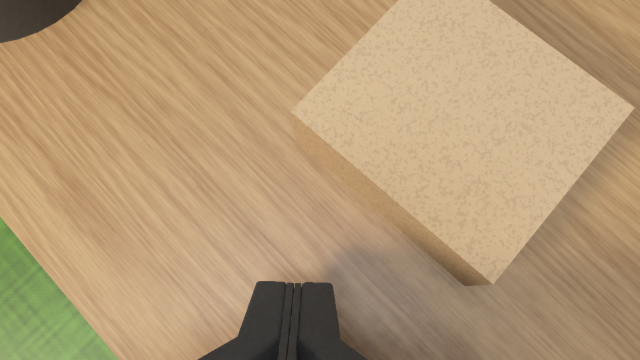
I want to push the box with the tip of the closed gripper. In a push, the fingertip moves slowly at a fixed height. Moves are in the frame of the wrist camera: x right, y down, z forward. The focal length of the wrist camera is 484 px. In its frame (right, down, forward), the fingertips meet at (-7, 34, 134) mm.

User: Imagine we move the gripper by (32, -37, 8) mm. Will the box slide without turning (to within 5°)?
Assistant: Yes.
